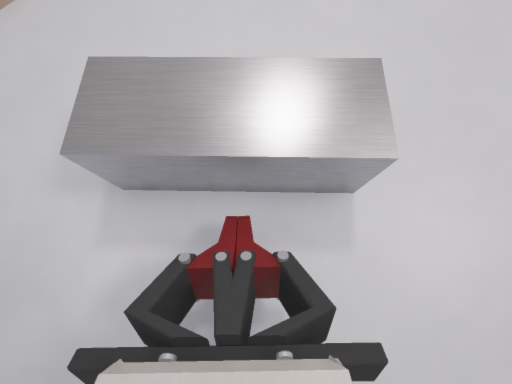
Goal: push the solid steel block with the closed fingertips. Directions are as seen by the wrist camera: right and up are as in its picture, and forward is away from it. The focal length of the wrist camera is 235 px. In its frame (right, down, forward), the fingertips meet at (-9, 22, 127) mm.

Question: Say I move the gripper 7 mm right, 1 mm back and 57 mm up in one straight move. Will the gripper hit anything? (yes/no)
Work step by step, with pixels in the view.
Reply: Path of the gripper's tip: (239, 231) to (252, 126)
Height above the table: 10 mm to 28 mm
After 21 mm, a finger hits the solid steel block at (254, 176).
Answer: yes

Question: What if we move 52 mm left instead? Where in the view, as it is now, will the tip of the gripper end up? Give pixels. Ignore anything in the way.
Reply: (144, 231)
